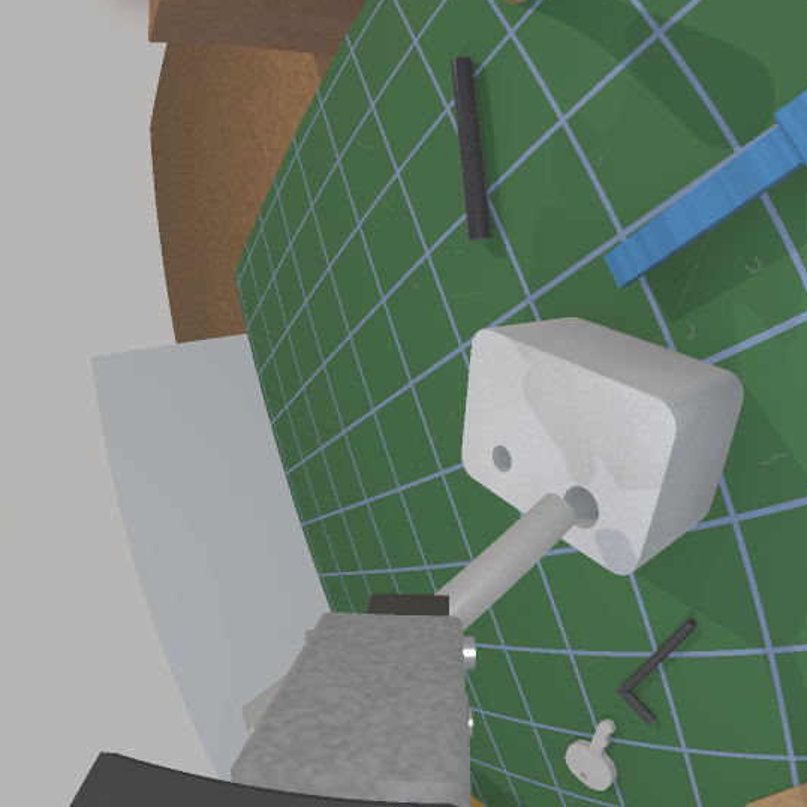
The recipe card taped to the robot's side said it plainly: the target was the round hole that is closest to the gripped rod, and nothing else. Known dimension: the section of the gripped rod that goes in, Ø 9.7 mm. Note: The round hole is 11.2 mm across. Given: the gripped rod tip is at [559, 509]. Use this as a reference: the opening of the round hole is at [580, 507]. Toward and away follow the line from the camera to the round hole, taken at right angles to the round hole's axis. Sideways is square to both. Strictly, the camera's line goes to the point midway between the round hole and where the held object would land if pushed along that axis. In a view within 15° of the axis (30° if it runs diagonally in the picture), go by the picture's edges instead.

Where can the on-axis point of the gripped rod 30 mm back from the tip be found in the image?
[465, 597]
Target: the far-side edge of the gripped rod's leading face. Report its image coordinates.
[550, 513]
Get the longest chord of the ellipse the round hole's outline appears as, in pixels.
45 px
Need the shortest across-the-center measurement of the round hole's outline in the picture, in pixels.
32 px
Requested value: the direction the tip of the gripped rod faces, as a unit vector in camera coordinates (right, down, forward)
[0.72, -0.50, 0.47]
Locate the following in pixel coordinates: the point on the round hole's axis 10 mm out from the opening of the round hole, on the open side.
[553, 521]
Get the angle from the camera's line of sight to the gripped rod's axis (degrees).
62°
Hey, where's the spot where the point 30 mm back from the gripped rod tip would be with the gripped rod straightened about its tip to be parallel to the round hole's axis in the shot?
[457, 557]
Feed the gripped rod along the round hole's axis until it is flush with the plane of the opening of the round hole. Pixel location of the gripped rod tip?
[585, 496]
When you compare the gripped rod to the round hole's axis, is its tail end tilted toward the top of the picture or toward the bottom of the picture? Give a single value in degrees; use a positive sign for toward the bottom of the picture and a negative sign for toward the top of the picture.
16
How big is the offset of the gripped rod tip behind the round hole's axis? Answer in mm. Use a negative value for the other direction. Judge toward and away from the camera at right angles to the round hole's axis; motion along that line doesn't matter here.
-3.2
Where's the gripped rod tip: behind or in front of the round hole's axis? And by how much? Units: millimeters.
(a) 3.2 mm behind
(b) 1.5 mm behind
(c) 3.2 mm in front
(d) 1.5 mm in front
c
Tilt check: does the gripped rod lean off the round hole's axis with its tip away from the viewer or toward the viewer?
Toward
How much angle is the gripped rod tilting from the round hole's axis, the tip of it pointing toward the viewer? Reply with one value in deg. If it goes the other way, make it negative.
14
